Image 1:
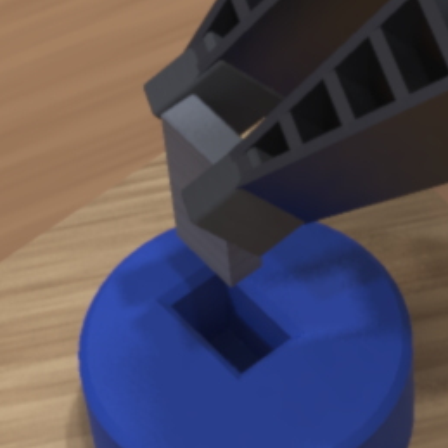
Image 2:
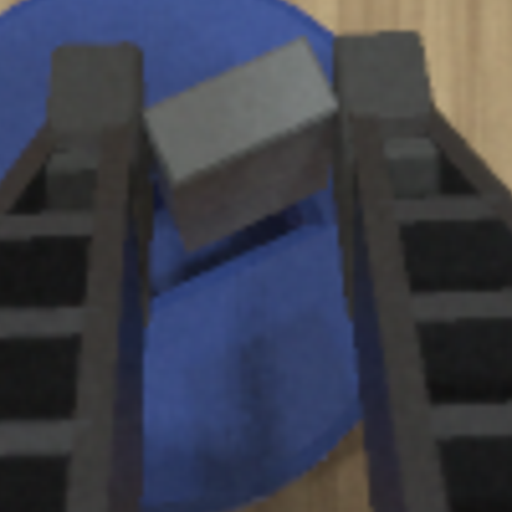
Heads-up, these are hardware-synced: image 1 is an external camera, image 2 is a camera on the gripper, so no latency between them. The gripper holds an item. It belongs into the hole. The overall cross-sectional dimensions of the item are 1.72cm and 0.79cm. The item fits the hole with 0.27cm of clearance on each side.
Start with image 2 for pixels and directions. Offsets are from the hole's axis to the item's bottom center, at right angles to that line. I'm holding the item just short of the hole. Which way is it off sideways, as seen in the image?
Right.

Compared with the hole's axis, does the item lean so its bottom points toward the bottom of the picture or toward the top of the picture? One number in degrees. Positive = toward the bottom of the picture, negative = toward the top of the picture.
0

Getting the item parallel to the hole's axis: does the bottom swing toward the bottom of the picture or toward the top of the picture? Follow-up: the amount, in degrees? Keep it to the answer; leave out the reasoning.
0 deg

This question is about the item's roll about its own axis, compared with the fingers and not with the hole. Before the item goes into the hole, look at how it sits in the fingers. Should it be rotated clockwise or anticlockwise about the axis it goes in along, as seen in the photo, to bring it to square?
It should be rotated clockwise.

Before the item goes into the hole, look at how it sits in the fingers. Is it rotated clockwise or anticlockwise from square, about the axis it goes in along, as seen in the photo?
It's rotated anticlockwise from square.

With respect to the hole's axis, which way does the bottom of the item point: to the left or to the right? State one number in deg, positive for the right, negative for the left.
0
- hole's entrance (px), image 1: [230, 316]
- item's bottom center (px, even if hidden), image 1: [219, 252]
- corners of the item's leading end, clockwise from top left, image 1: [180, 236], [207, 218], [258, 267], [231, 286]
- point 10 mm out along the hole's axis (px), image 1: [226, 287]
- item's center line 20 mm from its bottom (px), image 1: [212, 190]
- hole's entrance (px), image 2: [199, 211]
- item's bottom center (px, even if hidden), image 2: [243, 189]
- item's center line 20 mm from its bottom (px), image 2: [241, 152]
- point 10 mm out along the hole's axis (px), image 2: [196, 195]
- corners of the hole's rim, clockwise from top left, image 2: [91, 202], [259, 123], [307, 221], [136, 303]
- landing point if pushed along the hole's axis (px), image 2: [243, 213]
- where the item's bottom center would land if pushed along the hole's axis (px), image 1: [224, 294]
